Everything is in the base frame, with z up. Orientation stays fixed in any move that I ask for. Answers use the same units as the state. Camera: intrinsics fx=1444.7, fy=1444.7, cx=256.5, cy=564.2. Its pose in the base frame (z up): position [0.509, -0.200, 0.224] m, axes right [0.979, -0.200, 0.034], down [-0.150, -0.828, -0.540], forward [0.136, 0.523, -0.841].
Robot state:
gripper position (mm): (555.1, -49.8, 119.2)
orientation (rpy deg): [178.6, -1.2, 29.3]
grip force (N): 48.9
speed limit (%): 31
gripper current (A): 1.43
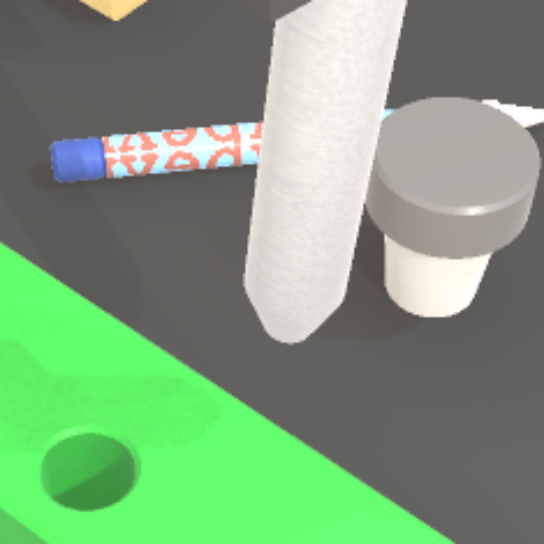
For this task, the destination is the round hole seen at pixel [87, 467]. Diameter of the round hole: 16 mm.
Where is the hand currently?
(555.1, -49.8, 119.2)
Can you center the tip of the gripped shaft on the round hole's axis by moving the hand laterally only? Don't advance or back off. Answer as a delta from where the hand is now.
(-34.4, -6.1, 0.0)
